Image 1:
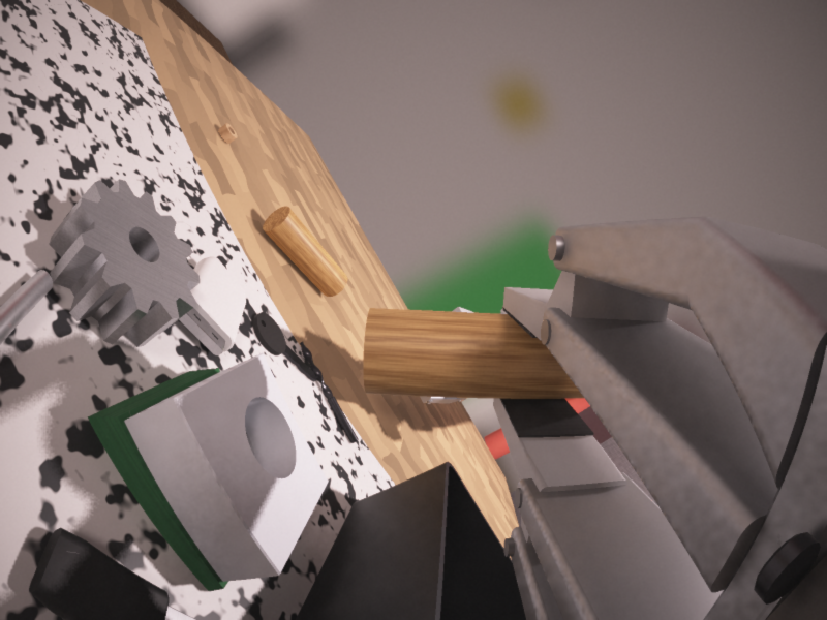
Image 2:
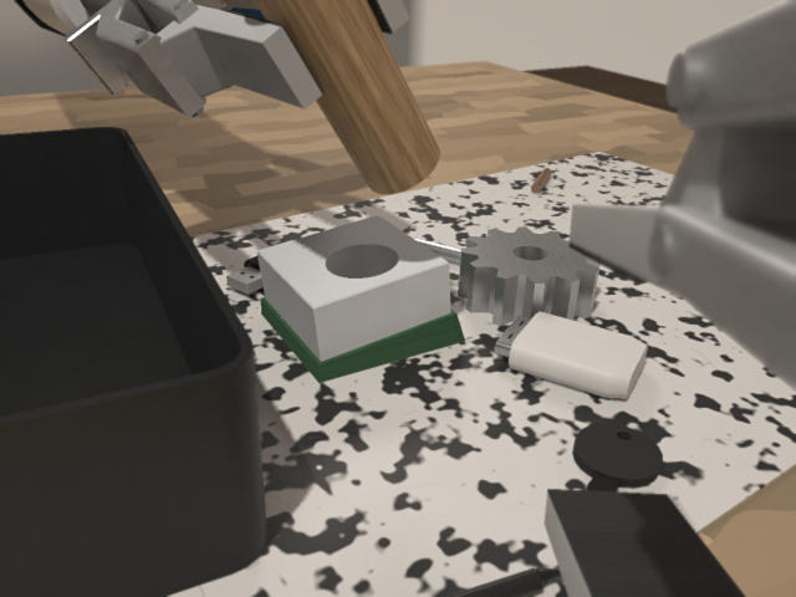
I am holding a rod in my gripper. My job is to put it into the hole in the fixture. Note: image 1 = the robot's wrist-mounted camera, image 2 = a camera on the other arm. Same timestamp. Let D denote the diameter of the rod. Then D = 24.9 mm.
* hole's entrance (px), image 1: (272, 437)
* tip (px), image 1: (368, 350)
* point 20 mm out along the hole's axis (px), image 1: (330, 416)
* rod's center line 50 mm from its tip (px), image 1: (537, 357)
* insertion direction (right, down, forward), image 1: [-0.91, 0.39, 0.10]
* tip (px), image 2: (402, 165)
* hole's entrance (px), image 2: (362, 260)
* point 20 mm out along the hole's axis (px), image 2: (356, 206)
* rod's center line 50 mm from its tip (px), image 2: (325, 25)
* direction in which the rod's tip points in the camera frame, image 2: [0.41, 0.61, 0.68]
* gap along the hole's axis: 34.8 mm
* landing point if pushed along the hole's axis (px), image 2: (409, 264)
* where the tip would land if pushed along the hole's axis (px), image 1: (271, 390)
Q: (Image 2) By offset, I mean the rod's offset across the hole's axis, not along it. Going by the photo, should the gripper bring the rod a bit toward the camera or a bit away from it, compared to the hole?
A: A bit away from the camera, 6.0 mm.
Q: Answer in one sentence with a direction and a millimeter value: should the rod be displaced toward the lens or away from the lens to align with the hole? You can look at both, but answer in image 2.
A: It should be displaced 6.0 mm away from the lens.
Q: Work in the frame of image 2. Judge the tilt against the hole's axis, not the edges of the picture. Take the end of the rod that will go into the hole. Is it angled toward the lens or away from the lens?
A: Away from the lens
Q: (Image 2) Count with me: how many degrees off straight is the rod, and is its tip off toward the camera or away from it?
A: 16 degrees, away from the camera.
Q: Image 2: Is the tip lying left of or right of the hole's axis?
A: right
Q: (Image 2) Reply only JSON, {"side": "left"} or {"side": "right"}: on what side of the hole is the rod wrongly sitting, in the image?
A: {"side": "right"}
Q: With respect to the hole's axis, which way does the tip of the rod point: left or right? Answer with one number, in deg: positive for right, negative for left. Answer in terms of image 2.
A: 21
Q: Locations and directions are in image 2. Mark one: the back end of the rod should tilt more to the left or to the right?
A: right
